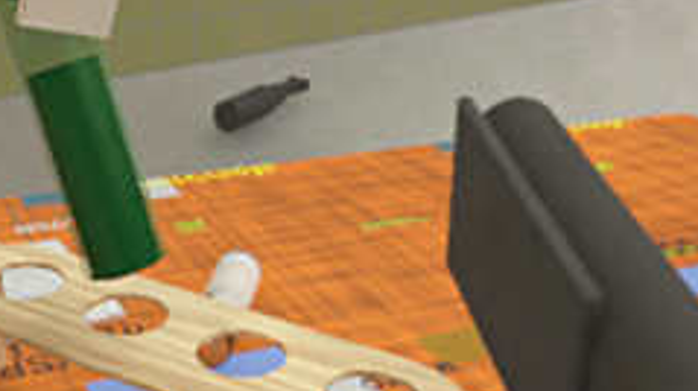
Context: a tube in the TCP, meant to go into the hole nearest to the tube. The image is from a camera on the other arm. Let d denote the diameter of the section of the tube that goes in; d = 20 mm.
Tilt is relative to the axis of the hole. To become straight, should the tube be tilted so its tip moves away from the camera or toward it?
It should be tilted so its tip moves away from the camera.
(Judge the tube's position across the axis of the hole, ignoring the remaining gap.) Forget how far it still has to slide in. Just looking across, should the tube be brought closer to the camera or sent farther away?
farther away
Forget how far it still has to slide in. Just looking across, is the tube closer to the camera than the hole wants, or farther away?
closer
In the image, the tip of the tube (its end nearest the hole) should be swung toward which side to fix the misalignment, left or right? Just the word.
left
